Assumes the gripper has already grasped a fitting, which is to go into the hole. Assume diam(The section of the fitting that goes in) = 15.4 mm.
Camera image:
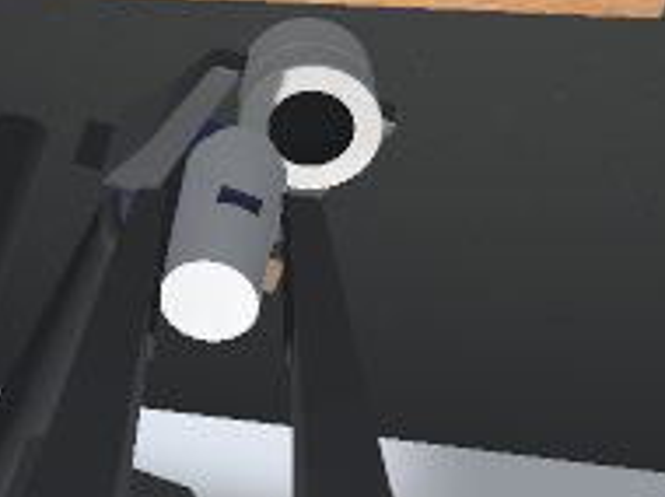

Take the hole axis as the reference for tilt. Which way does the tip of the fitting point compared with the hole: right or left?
Right
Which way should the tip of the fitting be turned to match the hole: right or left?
Left
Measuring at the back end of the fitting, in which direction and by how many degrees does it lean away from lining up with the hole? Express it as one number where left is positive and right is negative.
+6°
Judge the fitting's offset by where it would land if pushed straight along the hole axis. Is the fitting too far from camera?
Yes
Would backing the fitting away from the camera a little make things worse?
Yes
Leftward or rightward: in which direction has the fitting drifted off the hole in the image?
Leftward
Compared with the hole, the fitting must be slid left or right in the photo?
Right
